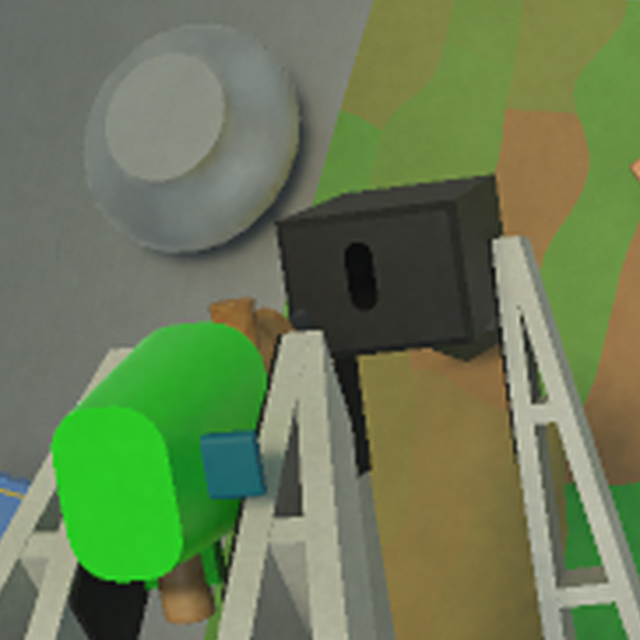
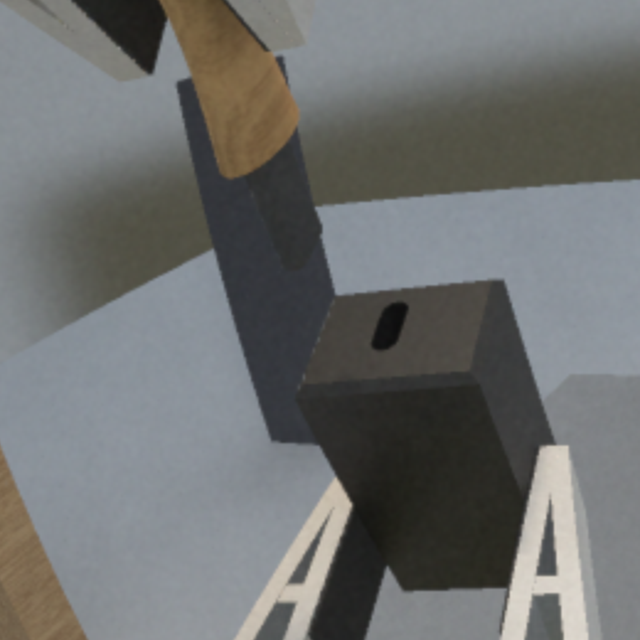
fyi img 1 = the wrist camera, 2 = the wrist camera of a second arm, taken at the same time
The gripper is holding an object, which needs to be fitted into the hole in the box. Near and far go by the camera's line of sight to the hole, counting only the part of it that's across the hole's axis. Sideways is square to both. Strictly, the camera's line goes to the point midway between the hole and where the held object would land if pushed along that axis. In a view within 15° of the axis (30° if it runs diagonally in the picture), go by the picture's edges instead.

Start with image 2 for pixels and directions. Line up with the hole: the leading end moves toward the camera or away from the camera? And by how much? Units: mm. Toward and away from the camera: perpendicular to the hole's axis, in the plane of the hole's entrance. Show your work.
Image 2: leading end at (303,248), hole at (389,325)
Image 1: leading end at (306,345), hole at (361,276)
Let g be the gap along the axis, d the offset away from image 2's camera, and s the offset to the right in image 2
s ≈ -6.4 mm
In image 2 it looks 12.4 mm out along the axis: 0.8 g + 0.6 d + 0.02 s = 12.4
In image 1 it looks 3.1 mm across the axis (down is positive): -1.0 d - 0.05 s = 3.1
Solving: g = 17.7 mm, d = -2.8 mm
Answer: 2.8 mm away

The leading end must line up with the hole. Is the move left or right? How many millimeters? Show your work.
Leading end at (303,248), hole at (389,325)
Gap along the axis ≈ 17.7 mm
Pushed straight in, it lands at (350,358)
Its miss has a component of 48.6 px left
Scale that way ≈ 7.59 px/mm
Offset = 48.6 / 7.59 = 6.4 mm
Answer: 6.4 mm right

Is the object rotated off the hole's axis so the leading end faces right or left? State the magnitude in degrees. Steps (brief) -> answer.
Leading end at (303,248)
20 mm back along its center line: (246,102)
If it were straight, that would be at (247,102)
The difference has a component of 1.2 px left
At about 9.11 px/mm, that's 1.2 / 9.11 = 0.1 mm
Its back end leans asin(0.1 / 20) = 0° that way
Answer: 0°

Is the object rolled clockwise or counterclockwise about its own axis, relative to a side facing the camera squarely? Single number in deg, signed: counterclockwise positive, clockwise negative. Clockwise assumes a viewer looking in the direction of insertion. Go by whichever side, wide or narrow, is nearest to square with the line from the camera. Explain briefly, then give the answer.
Across its leading end, its midline runs from (292,250) to (315,247)
Square to the camera, that would run from (292,254) to (315,243)
So it's rolled about 33° clockwise
Answer: -33

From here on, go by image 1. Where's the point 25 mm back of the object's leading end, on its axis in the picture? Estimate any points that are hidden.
(248,390)

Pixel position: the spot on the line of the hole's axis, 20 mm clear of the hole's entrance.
(326,300)

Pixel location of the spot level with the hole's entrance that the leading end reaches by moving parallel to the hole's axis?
(337,320)
